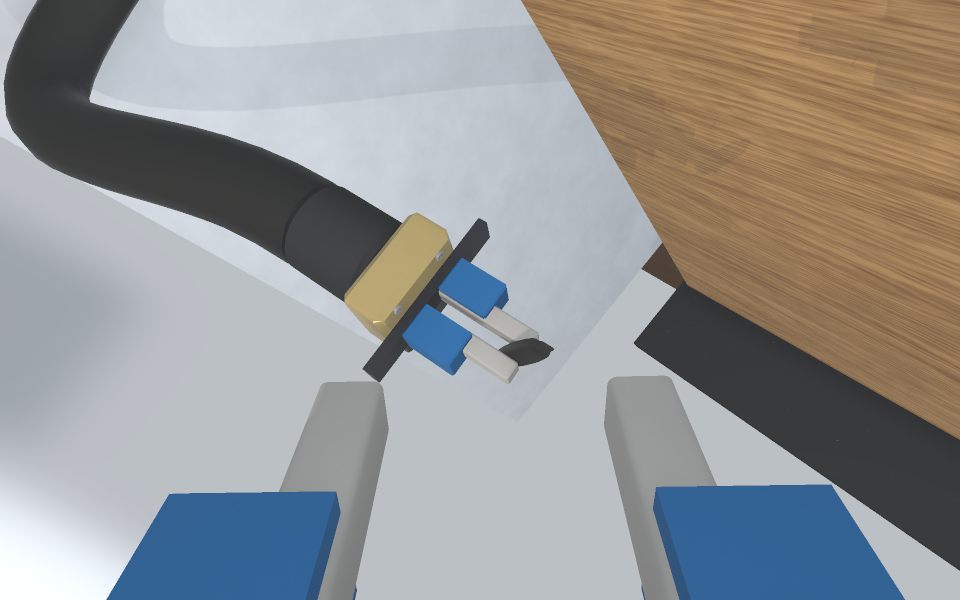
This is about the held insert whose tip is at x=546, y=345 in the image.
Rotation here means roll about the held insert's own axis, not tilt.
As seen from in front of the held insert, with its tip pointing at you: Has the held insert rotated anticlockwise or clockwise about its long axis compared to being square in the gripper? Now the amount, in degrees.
6.4° anticlockwise
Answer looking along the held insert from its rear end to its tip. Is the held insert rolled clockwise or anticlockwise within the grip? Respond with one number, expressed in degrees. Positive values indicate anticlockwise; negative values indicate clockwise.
-6.4
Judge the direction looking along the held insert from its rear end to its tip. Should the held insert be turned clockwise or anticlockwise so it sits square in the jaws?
Anticlockwise
